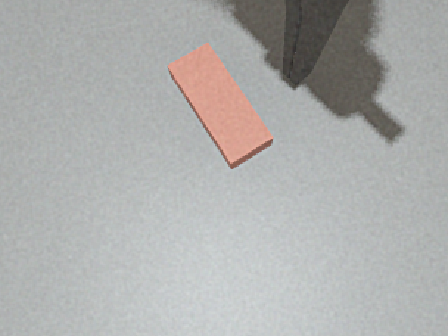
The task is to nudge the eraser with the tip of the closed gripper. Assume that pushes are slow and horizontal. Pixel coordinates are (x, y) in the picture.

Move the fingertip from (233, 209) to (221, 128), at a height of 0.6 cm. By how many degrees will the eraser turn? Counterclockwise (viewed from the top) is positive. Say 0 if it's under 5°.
0
